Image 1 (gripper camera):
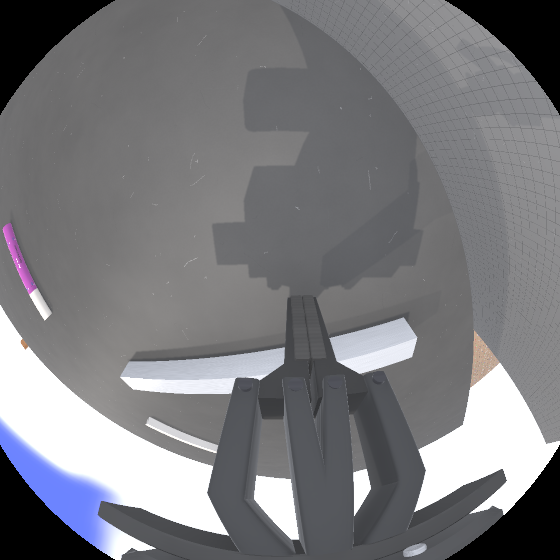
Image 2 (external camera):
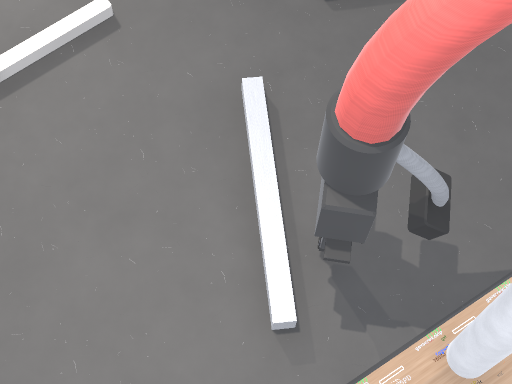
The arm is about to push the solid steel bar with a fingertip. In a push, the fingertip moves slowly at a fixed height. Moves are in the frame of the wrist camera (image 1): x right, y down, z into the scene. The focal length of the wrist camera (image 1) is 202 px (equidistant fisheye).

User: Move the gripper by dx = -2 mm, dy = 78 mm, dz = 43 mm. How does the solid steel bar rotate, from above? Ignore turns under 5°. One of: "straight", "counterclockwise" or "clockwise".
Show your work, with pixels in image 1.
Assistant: The push goes from (300, 311) to (290, 394).
In image 1, it goes mostly down.
The center of mass is at (236, 374). Projected to the push's height, it's at (235, 378).
The push's line passes right of the center of mass.
Pushing down, right of the center of mass, turns it clockwise.
Answer: clockwise

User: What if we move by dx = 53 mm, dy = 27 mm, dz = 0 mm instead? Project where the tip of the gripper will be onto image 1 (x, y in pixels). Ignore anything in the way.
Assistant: (385, 352)

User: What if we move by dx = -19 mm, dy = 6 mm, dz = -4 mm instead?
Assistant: (264, 323)

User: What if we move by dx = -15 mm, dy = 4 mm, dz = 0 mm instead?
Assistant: (273, 318)

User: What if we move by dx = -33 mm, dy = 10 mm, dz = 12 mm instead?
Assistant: (243, 325)

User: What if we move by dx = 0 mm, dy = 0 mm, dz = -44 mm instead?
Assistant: (315, 333)

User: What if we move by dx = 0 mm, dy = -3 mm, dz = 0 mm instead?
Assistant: (300, 306)

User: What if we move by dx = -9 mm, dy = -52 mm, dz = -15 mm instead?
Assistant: (283, 204)
